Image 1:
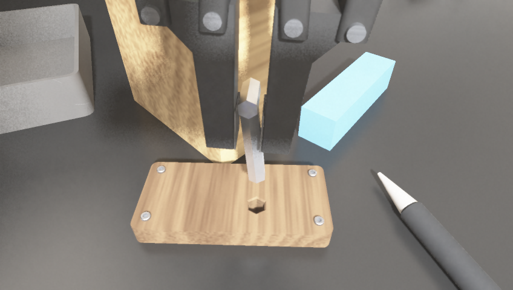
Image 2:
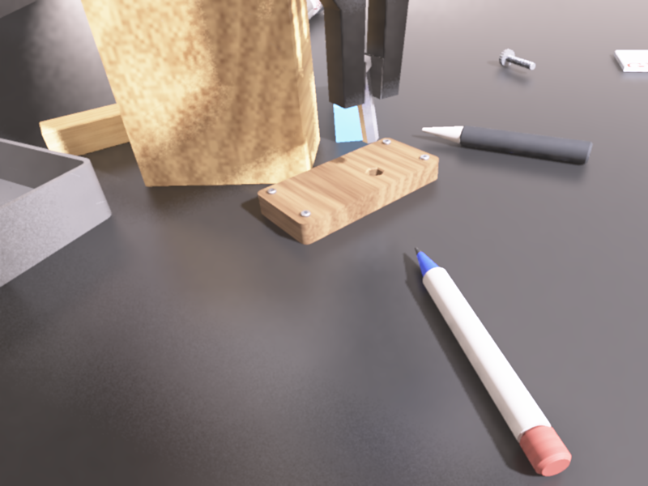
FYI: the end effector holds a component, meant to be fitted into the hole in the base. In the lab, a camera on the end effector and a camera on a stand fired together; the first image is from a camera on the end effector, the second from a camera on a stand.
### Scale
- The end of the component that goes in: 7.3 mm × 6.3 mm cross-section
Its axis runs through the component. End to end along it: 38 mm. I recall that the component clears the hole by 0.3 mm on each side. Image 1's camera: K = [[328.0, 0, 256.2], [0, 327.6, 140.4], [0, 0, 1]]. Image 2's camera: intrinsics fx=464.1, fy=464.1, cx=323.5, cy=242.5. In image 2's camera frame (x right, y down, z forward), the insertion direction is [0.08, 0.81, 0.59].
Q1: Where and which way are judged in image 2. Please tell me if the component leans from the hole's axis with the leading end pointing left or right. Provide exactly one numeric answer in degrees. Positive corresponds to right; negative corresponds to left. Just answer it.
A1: 7

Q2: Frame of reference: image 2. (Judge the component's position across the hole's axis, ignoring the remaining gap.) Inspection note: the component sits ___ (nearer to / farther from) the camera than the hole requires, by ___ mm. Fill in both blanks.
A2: Farther from, 2 mm

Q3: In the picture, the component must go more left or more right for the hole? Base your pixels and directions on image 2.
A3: More right

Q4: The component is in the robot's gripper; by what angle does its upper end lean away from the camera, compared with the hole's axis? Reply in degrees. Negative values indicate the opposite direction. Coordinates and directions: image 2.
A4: -1
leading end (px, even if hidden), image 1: (257, 177)
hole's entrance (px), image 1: (256, 205)
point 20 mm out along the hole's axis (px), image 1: (256, 173)
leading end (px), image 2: (370, 140)
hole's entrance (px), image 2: (374, 171)
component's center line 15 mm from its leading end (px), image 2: (366, 108)
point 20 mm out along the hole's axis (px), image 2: (373, 130)
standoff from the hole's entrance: 15 mm
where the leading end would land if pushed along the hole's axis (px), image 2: (371, 169)
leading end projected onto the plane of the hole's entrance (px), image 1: (257, 200)
